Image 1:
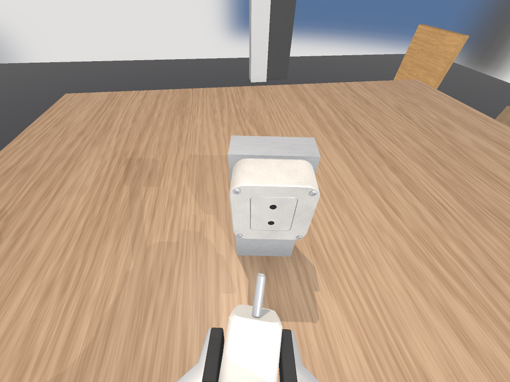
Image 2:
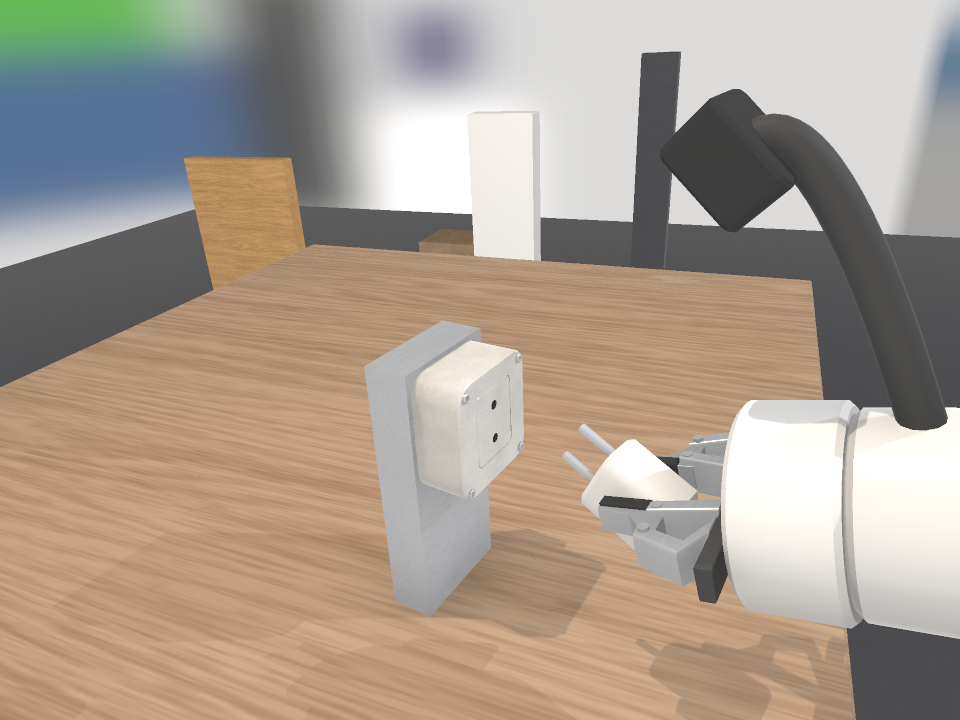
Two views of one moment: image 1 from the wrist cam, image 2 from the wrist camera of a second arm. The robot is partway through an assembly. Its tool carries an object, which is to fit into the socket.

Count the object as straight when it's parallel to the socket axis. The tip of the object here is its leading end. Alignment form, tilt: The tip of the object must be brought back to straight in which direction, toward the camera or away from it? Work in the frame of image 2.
The tip must be brought back 9° away from the camera.
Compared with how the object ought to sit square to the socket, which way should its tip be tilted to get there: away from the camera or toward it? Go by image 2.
Away from the camera
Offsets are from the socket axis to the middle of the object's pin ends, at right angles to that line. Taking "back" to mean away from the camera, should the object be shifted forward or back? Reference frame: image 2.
back
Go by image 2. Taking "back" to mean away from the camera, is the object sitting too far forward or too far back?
too far forward
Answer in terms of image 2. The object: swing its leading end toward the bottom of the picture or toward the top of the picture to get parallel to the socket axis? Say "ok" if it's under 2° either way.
down
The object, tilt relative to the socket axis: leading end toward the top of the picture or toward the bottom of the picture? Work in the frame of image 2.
up
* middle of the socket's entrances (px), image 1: (272, 215)
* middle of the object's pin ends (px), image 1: (261, 274)
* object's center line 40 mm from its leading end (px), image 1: (250, 360)
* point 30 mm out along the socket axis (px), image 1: (273, 253)
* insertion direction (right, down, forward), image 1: [0.02, -0.72, 0.69]
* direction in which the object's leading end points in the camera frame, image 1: [0.15, -0.94, 0.31]
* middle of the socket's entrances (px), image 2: (494, 421)
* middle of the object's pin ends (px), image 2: (572, 440)
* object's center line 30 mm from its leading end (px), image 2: (624, 485)
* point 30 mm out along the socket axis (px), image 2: (548, 436)
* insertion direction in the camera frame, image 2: [-0.84, -0.19, 0.50]
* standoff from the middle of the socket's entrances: 46.3 mm
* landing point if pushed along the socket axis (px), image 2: (485, 416)
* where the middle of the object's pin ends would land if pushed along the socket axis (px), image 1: (261, 208)
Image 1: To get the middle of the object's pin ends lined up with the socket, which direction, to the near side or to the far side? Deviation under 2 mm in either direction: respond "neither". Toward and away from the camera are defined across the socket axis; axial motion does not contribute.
far side
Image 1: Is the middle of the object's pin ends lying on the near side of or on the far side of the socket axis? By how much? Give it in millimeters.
near side, 7.9 mm
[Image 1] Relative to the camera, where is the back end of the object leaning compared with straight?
Away from the camera
